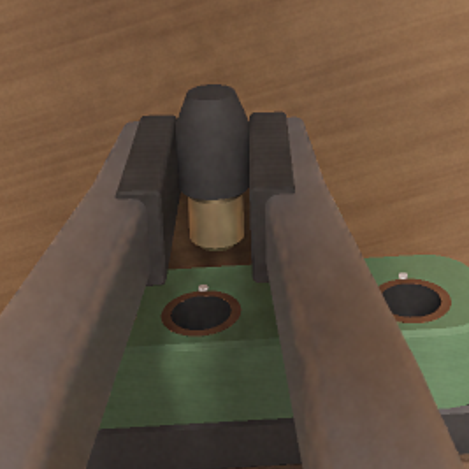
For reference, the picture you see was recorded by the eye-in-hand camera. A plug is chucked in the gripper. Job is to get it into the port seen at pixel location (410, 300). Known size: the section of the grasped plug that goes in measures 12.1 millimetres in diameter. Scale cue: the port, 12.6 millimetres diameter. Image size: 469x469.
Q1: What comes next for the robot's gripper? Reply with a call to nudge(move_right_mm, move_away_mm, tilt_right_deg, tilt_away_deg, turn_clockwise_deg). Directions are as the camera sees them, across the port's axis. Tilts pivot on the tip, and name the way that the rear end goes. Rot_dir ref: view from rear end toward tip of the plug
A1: nudge(40.7, -13.3, -2, 0, 0)
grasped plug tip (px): [217, 241]
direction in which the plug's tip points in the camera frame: [0.02, 0.96, 0.29]
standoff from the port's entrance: 7.8 mm
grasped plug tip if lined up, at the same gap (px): [410, 266]
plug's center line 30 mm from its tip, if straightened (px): [207, 114]
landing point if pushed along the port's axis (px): [219, 273]
